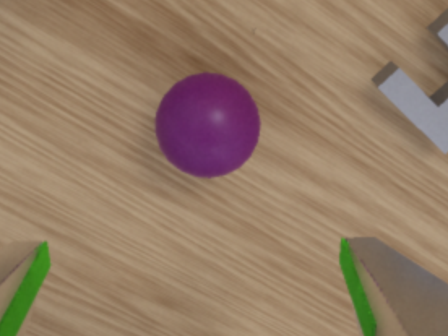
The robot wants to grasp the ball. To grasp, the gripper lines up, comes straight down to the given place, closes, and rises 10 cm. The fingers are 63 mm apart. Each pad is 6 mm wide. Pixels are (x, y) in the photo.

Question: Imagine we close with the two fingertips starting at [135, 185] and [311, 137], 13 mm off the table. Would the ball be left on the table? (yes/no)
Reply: yes
